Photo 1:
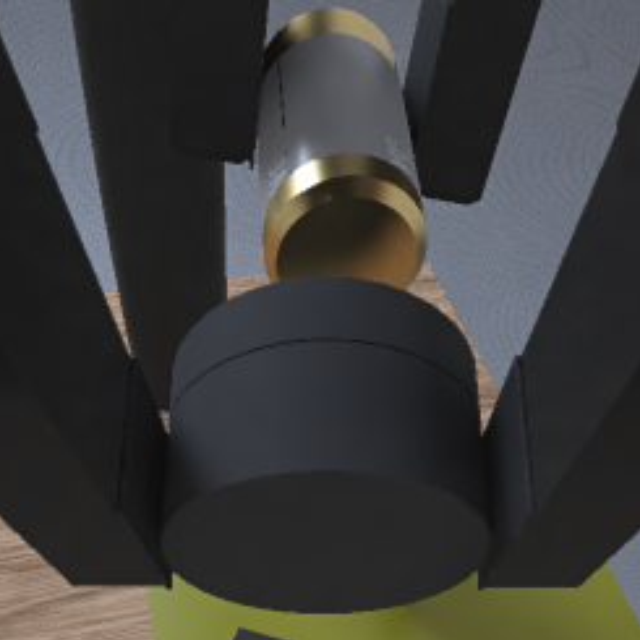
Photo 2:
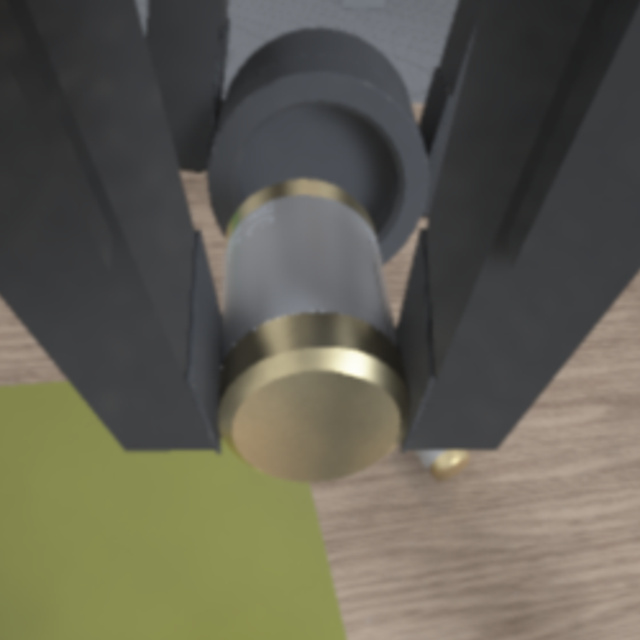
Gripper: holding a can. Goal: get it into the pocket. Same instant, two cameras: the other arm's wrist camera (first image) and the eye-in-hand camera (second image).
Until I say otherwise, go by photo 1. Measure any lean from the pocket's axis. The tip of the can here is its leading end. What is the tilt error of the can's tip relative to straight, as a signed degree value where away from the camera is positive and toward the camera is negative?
-2°

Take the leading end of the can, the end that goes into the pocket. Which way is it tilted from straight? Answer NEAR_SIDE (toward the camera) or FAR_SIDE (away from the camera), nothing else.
NEAR_SIDE

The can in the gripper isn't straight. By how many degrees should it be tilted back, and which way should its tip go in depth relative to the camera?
2°, tip away from the camera

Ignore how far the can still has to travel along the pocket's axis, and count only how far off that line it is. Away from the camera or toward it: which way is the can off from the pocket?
toward

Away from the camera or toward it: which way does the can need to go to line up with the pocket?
away

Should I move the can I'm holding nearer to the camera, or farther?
I should move it farther.

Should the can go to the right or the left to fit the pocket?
It should go to the left.

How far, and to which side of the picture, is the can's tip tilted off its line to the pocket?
4° to the right
